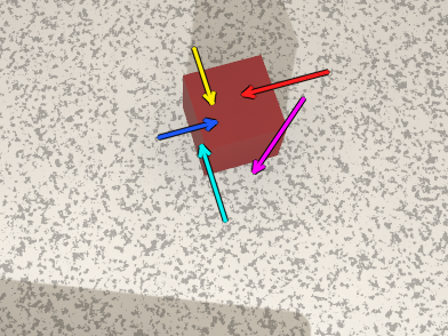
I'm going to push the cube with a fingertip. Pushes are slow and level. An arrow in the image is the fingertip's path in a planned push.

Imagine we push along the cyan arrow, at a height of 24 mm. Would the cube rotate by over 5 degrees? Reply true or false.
true

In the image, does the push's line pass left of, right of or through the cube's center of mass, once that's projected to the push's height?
Left of it

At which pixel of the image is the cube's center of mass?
(231, 116)

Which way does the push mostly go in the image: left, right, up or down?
up

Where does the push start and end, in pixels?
From (225, 220) to (201, 146)
